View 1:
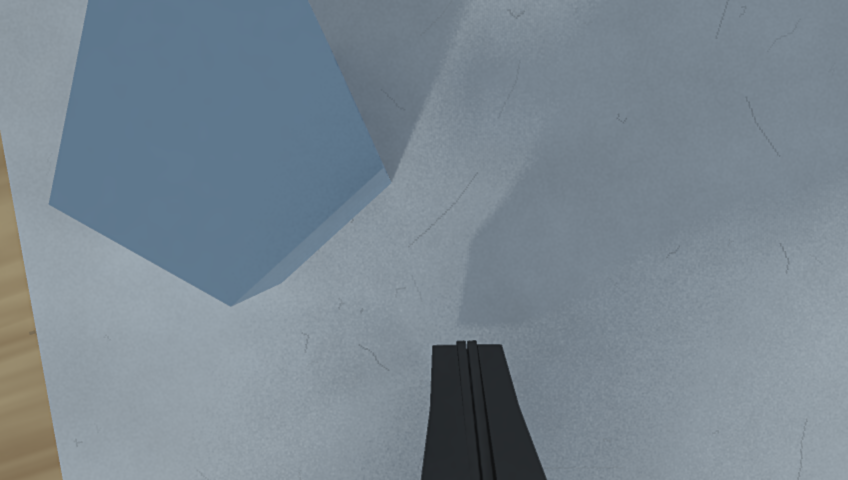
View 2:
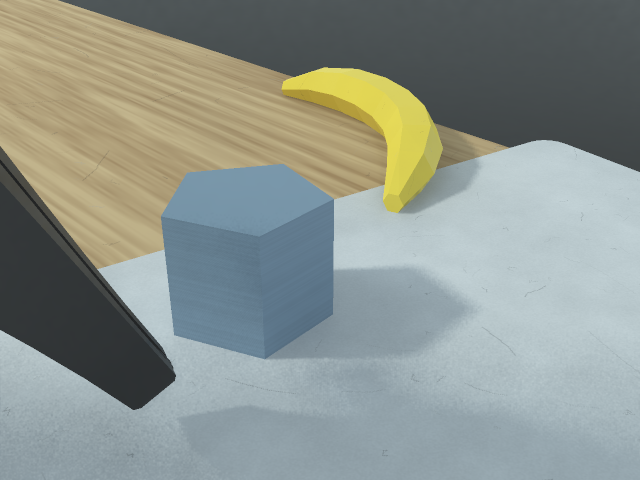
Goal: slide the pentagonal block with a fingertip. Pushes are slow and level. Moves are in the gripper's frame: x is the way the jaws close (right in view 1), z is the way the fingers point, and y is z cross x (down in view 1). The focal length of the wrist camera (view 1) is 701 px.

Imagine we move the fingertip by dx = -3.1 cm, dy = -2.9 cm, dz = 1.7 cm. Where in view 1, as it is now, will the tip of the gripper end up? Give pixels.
[306, 198]

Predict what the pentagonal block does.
It slides along with almost no turn.
